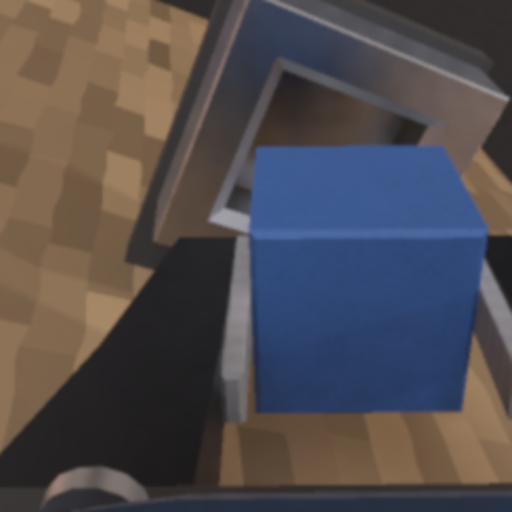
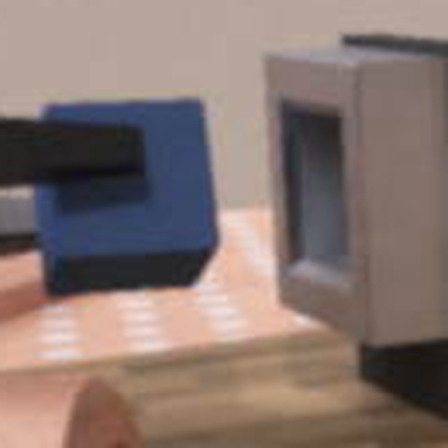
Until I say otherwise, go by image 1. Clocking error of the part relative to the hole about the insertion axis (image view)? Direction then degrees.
CCW 23.4 deg

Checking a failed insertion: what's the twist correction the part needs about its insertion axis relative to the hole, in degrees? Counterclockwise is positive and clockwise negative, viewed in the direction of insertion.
-23.4°

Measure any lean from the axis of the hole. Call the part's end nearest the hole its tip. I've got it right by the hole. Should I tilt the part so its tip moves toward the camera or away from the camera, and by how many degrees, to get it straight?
Tip toward the camera, 5.0°

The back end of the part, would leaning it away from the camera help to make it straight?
Yes

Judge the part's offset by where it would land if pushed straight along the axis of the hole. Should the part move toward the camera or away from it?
away

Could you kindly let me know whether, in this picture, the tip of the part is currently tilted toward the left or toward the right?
The tip is tilted toward the right.

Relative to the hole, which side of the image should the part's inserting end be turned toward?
Left

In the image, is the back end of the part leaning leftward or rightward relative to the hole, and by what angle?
Leftward, 4.0°
